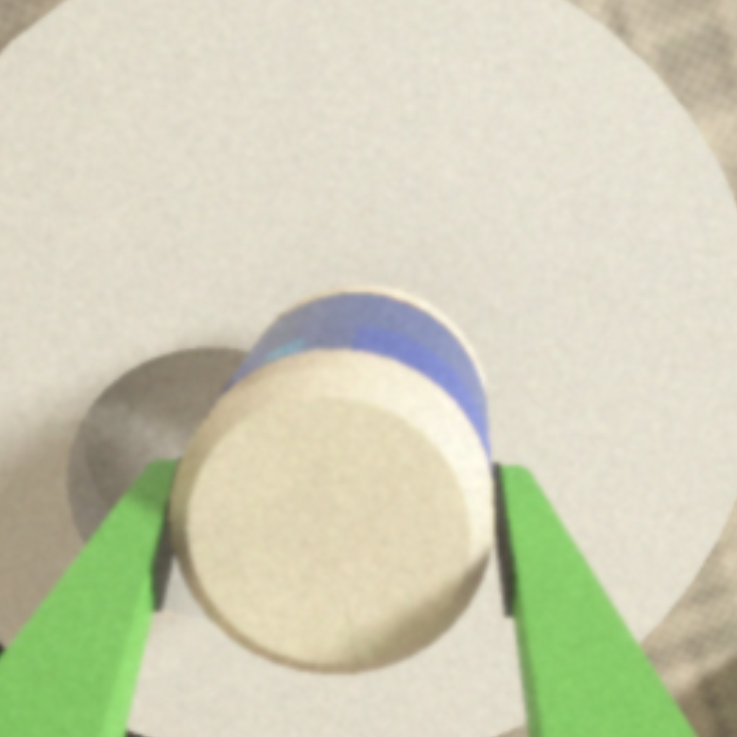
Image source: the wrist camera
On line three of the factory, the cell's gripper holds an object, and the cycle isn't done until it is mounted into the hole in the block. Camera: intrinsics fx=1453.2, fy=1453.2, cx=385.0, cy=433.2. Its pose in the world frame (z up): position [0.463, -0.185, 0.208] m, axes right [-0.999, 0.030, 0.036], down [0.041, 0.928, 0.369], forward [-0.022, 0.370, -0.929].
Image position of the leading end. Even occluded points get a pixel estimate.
(363, 403)

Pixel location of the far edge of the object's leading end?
(354, 502)

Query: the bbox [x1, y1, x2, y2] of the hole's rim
[67, 347, 364, 618]

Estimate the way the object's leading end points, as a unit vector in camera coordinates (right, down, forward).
[0.05, -0.27, 0.96]

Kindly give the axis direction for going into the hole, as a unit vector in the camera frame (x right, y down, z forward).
[-0.04, -0.37, 0.93]

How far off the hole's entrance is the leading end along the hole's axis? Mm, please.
13.6 mm

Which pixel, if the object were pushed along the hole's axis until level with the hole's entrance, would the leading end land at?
(361, 365)

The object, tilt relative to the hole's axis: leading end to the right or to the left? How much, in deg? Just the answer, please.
Right, 6°

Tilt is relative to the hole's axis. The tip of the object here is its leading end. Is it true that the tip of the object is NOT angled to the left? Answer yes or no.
yes

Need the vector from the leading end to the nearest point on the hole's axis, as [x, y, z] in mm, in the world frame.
[19.1, 15.8, 0.0]

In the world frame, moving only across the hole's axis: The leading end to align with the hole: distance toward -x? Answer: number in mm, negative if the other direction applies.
-19.1

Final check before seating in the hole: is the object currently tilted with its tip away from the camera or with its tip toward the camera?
It is tilted with its tip 5° away from the camera.

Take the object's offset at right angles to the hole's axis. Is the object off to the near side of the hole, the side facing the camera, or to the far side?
near

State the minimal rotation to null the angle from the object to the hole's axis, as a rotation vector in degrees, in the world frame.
[-6, -5, 0]

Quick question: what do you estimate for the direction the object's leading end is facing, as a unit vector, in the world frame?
[-0.09, 0.11, -0.99]
